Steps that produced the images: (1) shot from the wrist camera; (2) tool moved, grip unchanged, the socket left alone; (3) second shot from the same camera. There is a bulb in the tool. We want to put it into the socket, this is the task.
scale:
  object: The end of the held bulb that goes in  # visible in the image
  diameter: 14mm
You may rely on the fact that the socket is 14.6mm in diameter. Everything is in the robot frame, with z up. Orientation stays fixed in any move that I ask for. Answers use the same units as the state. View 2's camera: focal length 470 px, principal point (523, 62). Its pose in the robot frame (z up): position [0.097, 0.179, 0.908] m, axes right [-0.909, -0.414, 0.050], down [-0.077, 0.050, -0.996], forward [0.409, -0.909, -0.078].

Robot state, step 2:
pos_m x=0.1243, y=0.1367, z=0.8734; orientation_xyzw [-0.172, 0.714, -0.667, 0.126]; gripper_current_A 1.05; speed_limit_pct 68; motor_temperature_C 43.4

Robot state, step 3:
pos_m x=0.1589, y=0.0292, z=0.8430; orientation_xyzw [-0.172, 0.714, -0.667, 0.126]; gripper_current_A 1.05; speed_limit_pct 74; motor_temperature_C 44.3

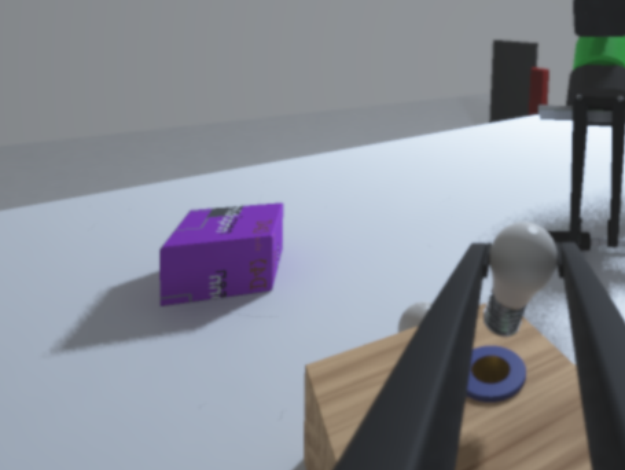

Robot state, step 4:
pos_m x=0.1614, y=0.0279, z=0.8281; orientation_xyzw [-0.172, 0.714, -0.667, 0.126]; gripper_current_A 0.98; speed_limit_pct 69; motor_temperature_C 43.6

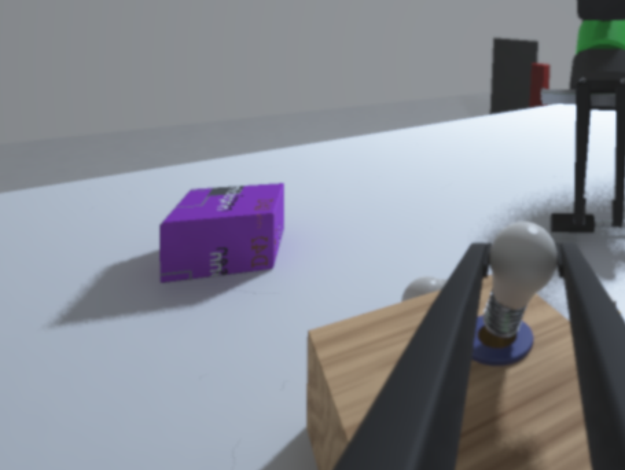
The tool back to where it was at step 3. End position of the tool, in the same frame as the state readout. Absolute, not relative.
x=0.1589, y=0.0292, z=0.8430
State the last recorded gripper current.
0.98 A
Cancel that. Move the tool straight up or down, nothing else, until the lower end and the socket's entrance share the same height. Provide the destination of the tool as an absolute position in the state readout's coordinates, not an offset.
x=0.1614, y=0.0279, z=0.8225
